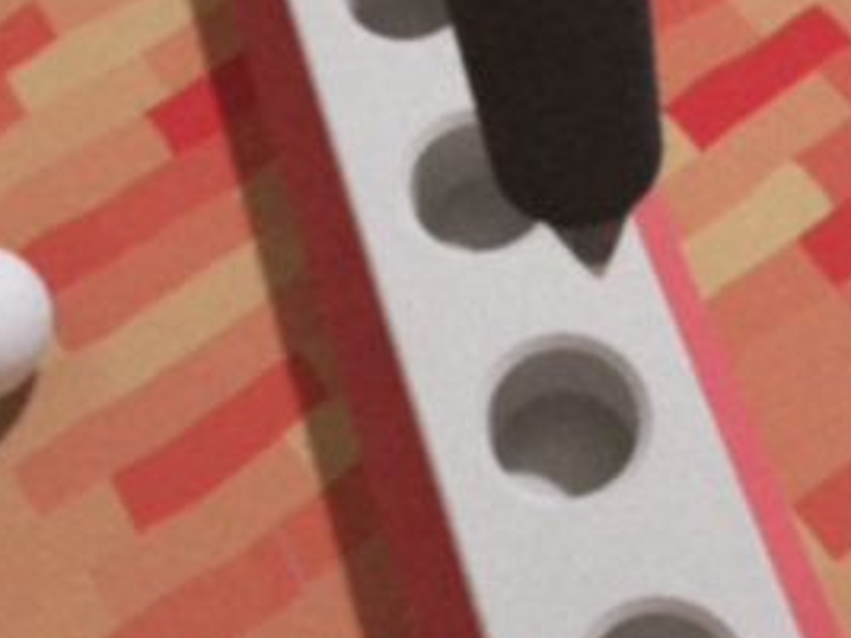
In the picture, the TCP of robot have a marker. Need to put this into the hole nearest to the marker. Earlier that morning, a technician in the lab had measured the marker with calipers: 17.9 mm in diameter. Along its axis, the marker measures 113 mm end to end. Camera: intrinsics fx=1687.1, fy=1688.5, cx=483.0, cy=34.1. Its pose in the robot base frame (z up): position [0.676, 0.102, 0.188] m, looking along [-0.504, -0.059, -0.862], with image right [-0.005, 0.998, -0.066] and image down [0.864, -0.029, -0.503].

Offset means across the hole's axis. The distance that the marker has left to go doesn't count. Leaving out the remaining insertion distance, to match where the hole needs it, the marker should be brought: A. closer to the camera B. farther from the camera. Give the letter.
B
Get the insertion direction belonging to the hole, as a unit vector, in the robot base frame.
[0.00, 0.00, -1.00]
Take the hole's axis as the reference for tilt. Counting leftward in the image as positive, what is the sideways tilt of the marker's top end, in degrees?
4°
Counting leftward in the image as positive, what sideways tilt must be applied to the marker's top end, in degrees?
-4°
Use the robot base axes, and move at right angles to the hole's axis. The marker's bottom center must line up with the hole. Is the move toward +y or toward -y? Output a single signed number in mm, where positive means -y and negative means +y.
6.1
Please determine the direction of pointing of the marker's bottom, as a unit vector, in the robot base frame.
[0.03, 0.07, -1.00]
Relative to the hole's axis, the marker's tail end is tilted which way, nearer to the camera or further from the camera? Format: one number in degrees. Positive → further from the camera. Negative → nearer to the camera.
2
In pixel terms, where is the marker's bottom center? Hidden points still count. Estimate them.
[598, 272]
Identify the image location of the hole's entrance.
[562, 418]
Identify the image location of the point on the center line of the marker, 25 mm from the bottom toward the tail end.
[580, 174]
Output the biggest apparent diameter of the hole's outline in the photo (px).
156
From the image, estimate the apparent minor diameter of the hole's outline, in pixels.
151
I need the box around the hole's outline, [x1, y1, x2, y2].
[485, 344, 640, 496]
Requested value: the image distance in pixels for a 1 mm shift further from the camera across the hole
6.2
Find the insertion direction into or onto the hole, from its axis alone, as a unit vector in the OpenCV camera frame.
[0.07, 0.50, 0.86]
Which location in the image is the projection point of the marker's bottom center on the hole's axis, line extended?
[546, 222]
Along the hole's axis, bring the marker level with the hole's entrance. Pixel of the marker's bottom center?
[602, 458]
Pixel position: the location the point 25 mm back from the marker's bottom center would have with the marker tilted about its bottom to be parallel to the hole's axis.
[597, 180]
